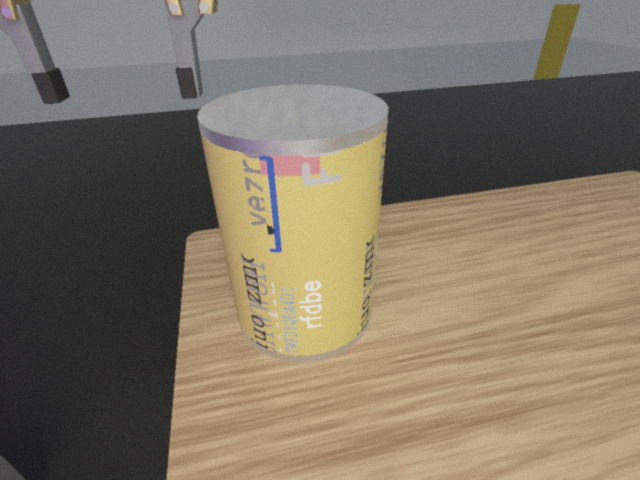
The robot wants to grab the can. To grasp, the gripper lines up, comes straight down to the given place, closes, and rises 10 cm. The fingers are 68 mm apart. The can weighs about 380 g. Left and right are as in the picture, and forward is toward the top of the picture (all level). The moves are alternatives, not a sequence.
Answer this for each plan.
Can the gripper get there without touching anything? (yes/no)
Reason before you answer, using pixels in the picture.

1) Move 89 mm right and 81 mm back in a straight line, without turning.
Path of the gripper's tip: [125, 97] to [259, 147]
Height above the table: 95 mm to 95 mm
After 61 mm, a finger hits the can at [262, 87].
Answer: no

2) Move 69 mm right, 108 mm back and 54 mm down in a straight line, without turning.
Path of the gripper's tip: [125, 97] to [218, 290]
Height above the table: 95 mm to 41 mm
After 57 mm, a finger hits the can at [252, 89].
Answer: no
